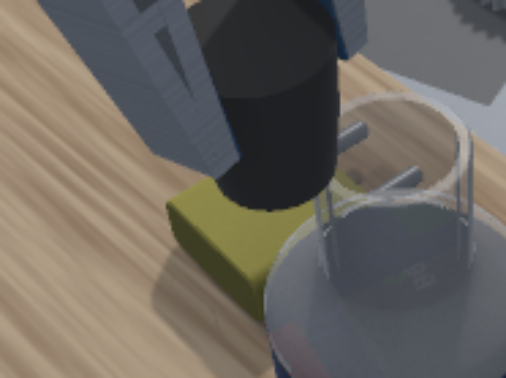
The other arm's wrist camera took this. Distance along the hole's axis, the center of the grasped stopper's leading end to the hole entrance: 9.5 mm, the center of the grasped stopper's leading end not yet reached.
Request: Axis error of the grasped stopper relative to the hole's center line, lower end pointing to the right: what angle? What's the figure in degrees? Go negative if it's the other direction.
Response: 1

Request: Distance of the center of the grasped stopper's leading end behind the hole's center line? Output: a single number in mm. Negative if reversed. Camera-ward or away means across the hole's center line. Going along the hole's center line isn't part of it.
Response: -10.5

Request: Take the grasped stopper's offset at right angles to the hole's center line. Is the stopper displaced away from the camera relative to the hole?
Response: No

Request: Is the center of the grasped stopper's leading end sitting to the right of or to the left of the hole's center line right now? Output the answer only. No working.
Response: left

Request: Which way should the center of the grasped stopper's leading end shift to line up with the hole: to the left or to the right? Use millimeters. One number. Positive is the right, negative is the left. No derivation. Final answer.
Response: 18.2

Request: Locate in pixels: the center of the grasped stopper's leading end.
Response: [275, 165]

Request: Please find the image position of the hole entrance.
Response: [390, 146]

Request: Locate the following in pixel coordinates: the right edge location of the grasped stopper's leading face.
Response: [336, 157]

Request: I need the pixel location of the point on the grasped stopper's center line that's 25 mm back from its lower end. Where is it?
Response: [252, 42]

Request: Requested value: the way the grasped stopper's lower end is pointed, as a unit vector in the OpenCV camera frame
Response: [-0.02, 0.65, 0.76]

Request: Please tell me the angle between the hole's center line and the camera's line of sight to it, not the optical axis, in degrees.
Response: 44°

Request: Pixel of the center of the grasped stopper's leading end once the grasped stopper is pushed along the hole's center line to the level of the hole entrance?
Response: [282, 206]

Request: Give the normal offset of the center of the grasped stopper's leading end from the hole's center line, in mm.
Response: 21.0 mm
